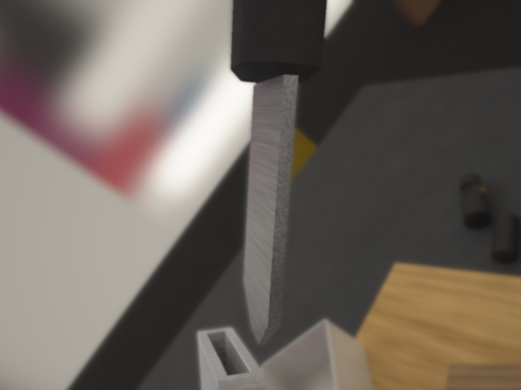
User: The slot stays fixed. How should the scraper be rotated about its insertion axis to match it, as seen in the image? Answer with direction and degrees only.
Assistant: counterclockwise 2 degrees
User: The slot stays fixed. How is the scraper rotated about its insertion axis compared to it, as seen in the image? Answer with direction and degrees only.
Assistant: clockwise 2 degrees
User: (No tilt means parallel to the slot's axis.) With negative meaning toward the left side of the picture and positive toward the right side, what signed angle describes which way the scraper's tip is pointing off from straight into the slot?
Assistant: -6°
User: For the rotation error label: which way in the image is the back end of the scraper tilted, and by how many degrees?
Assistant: Right, 6°
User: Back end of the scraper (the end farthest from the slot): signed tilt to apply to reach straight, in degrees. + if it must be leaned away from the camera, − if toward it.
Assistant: 8°
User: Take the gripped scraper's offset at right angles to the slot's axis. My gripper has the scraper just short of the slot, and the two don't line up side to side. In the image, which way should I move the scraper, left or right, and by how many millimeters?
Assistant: Left, 6.7 mm
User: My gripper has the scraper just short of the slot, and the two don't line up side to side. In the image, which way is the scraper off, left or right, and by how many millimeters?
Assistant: Right, 6.7 mm
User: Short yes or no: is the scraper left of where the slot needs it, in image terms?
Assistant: No
